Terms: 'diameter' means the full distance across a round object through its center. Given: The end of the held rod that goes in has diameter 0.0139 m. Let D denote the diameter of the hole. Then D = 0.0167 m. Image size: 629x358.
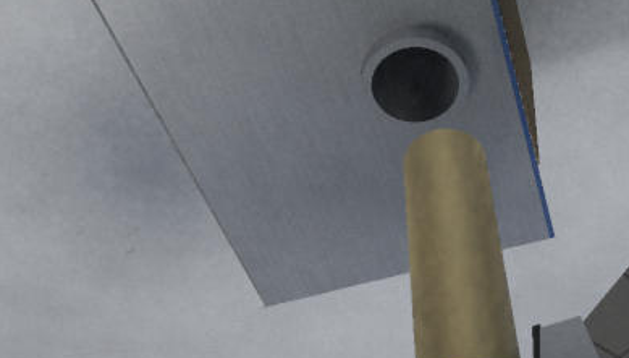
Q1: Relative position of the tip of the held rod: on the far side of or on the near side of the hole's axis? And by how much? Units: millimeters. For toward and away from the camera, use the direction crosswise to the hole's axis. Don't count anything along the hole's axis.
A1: near side, 1.5 mm

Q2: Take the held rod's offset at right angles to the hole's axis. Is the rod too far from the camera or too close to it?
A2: Too close to the camera, by 1.5 mm.

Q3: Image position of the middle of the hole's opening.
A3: (415,85)

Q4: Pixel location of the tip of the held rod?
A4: (444,163)

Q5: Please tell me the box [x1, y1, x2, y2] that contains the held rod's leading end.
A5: [403, 128, 485, 195]

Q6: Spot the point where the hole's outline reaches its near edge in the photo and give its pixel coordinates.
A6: (411,47)

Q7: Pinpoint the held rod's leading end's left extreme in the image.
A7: (403,167)

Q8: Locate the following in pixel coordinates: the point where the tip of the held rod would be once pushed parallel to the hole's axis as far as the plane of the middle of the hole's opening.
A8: (434,77)

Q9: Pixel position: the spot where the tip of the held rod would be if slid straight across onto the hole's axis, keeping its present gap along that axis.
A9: (423,172)

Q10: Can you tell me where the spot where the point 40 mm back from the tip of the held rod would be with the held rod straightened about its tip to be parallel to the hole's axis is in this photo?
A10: (465,340)

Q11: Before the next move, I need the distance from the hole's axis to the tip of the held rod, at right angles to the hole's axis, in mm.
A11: 4.1 mm
